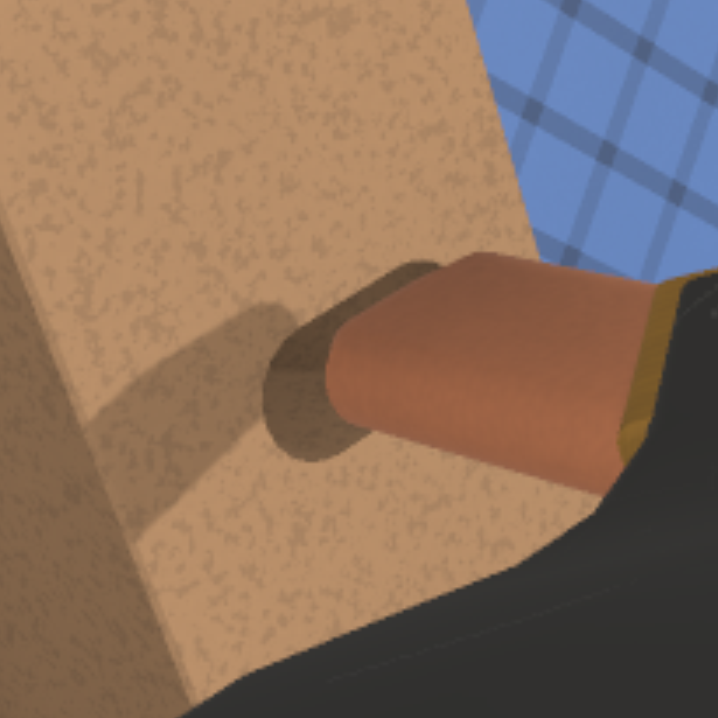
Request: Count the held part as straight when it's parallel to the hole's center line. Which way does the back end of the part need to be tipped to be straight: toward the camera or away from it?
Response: The back end needs to be tipped away from the camera.

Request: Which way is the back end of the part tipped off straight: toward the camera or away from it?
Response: The back end is tipped toward the camera.

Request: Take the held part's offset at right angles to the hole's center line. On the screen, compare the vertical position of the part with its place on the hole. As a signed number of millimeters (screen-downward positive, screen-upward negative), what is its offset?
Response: -2.3 mm

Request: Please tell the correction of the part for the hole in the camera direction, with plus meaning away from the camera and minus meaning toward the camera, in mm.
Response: +8.3 mm

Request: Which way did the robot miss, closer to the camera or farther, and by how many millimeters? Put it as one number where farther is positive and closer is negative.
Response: -8.3 mm

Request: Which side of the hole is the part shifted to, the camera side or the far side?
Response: The camera side, 8.3 mm.
